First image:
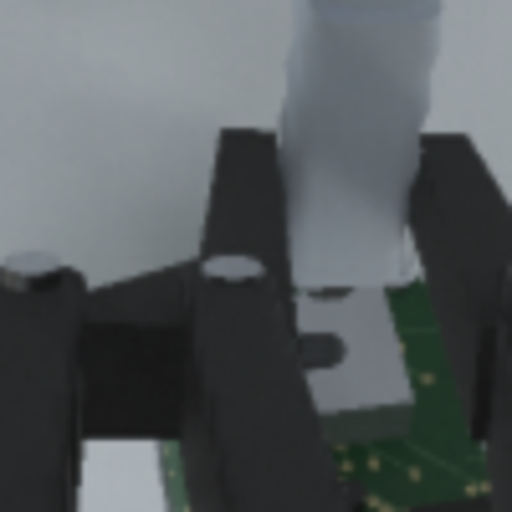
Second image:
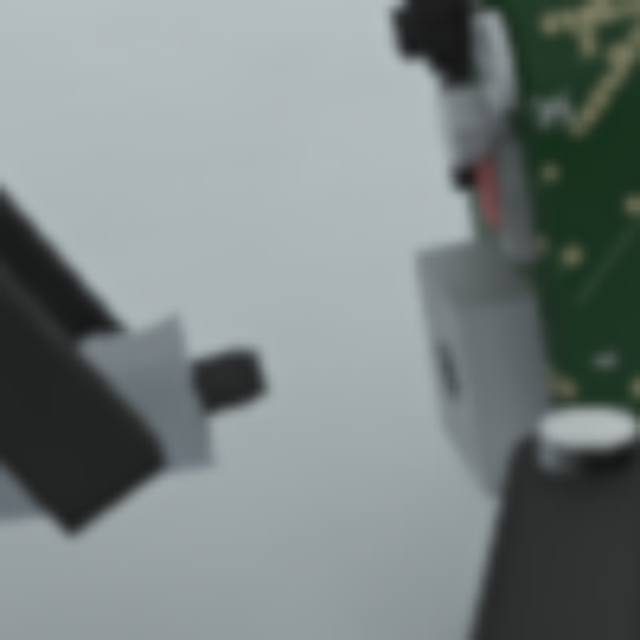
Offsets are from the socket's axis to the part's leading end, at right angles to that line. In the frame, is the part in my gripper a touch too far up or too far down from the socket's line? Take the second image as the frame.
up
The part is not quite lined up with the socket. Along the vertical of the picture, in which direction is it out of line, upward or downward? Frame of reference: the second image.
Upward
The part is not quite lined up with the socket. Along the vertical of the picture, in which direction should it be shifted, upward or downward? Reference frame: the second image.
Downward
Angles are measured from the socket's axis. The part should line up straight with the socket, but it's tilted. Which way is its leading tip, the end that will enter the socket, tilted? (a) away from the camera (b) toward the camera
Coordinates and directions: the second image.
b
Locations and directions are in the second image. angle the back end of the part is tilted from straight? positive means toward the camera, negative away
-6°
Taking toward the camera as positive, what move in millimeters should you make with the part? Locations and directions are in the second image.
-2 mm
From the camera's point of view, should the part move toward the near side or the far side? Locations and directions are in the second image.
Toward the far side.
